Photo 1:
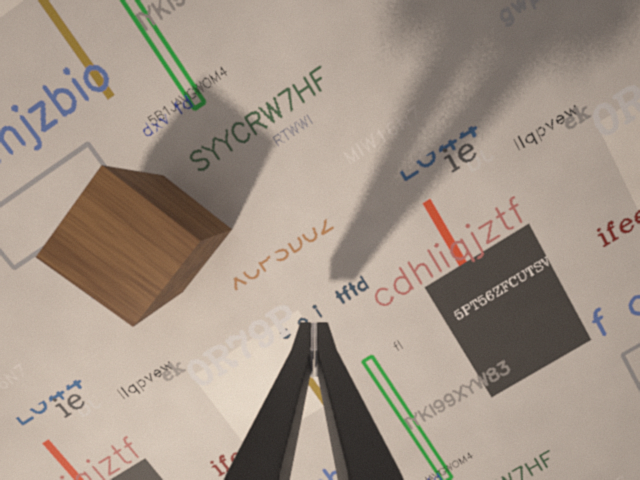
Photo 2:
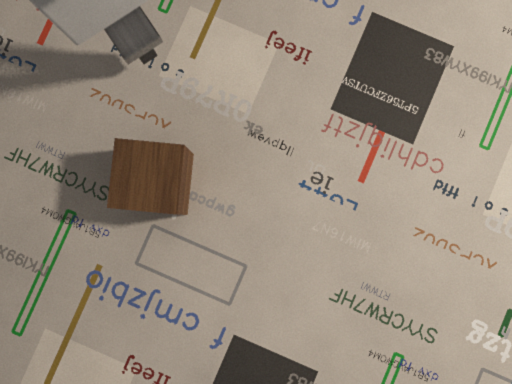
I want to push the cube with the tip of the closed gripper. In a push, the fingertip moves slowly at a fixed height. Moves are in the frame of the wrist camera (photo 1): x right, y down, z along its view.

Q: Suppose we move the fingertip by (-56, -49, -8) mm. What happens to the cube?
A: It slides, and turns counterclockwise by about 40° (seen from above).
